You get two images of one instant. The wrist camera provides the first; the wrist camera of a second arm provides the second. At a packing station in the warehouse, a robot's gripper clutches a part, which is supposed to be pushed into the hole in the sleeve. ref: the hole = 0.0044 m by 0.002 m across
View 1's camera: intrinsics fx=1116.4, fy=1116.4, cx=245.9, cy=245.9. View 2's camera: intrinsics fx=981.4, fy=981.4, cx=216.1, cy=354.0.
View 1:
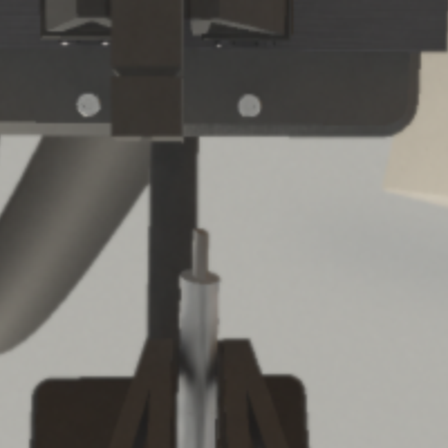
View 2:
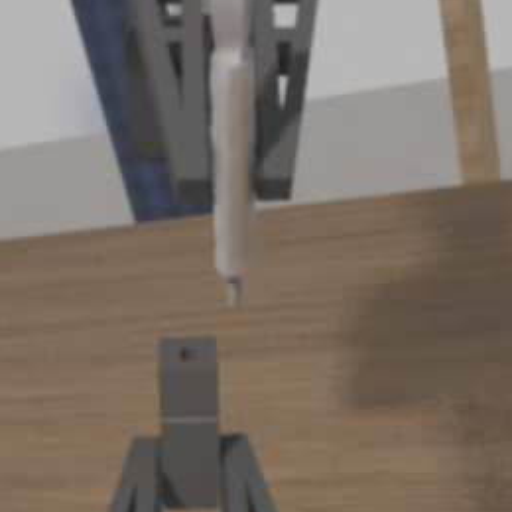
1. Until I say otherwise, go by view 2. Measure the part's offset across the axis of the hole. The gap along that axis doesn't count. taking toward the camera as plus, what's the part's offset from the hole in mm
+7.1 mm

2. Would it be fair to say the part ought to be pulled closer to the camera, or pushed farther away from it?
pushed

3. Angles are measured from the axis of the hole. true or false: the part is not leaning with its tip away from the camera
false

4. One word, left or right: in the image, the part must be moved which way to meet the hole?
left

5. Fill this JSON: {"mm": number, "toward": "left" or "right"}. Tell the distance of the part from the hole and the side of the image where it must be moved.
{"mm": 6.6, "toward": "left"}

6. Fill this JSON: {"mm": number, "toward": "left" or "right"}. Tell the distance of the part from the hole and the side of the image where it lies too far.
{"mm": 6.6, "toward": "right"}
